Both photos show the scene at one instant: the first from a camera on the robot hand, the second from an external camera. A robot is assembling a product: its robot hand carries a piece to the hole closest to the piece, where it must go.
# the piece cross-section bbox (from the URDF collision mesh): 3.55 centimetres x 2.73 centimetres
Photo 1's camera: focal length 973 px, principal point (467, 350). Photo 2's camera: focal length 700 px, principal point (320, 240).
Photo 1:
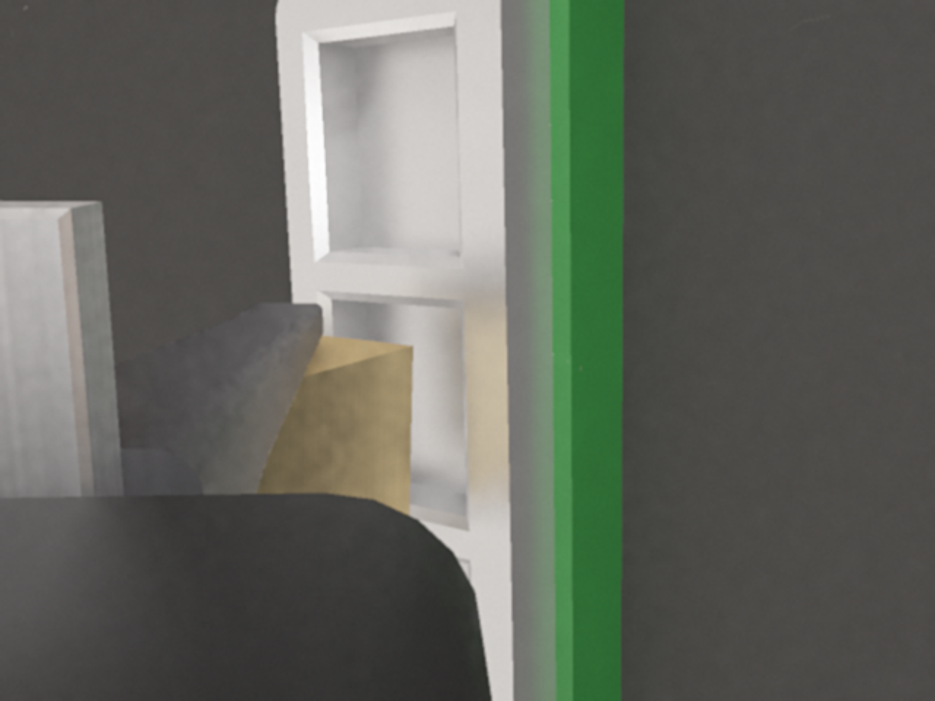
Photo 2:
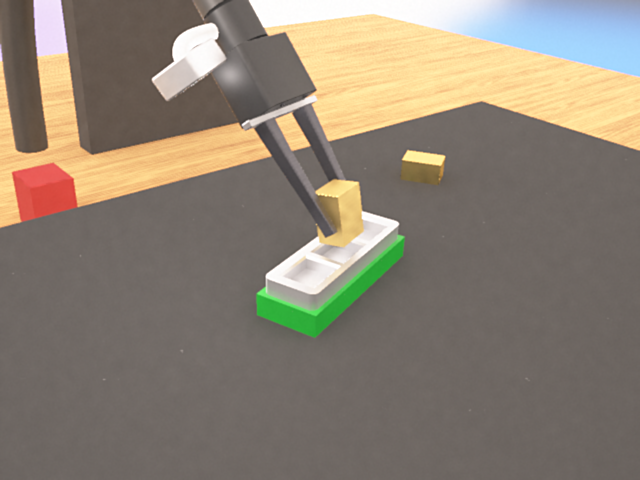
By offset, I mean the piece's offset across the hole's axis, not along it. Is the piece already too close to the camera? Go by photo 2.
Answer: No

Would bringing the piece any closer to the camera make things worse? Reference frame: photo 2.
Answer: No

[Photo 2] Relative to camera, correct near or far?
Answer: Near

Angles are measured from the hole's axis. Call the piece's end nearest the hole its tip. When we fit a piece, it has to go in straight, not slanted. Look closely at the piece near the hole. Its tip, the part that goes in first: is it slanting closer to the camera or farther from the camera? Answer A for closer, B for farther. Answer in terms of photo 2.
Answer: A

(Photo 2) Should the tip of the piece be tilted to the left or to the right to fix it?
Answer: The tip should be tilted to the left.

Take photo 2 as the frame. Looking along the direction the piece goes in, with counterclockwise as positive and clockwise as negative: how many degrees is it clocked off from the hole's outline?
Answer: -2°

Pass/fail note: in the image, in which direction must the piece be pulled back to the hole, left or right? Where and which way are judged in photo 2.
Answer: Left

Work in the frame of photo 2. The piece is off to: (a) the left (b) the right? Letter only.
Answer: b
